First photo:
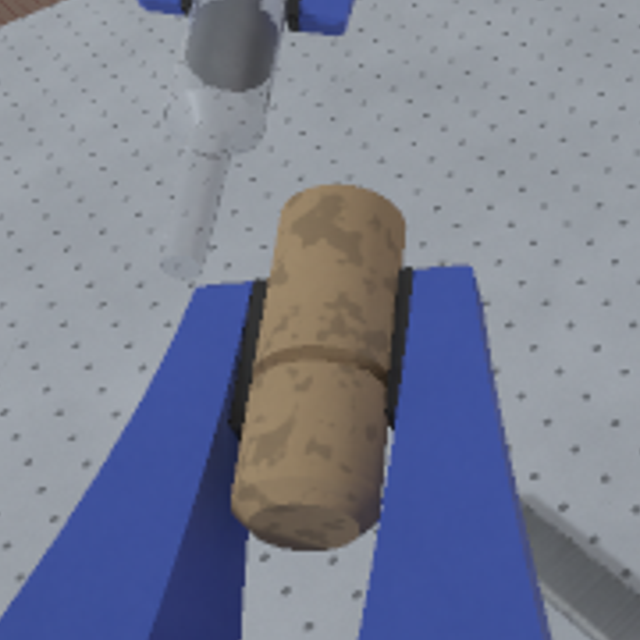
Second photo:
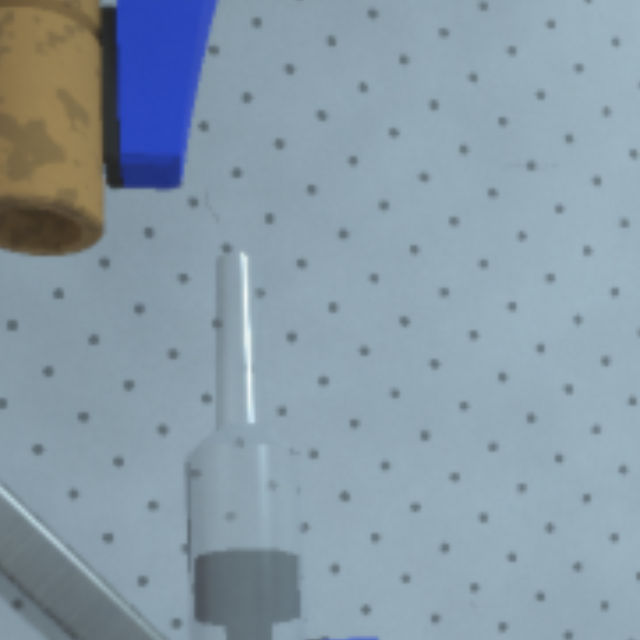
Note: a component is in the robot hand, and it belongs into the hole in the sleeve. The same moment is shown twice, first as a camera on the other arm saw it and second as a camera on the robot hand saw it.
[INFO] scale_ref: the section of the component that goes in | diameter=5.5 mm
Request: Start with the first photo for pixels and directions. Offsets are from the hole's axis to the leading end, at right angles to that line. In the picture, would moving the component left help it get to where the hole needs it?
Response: No
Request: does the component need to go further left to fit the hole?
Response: no
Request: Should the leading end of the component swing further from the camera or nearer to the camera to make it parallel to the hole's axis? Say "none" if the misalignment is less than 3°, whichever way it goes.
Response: none
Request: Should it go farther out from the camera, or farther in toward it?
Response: Farther in toward the camera, 13.0 mm.
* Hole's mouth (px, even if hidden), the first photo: (343, 221)
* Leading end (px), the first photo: (181, 268)
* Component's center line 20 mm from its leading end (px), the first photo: (212, 131)
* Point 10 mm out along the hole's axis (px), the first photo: (353, 149)
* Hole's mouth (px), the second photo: (35, 229)
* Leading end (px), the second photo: (236, 263)
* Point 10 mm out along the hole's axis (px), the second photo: (36, 327)
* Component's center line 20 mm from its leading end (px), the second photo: (242, 446)
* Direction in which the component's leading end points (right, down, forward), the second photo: [-0.06, -0.98, 0.16]
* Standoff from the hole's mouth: 0.2 mm
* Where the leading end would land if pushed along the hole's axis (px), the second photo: (236, 261)
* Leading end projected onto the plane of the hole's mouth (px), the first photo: (181, 269)
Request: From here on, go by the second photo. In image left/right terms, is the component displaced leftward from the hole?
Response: No
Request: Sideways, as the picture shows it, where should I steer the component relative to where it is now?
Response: Further left
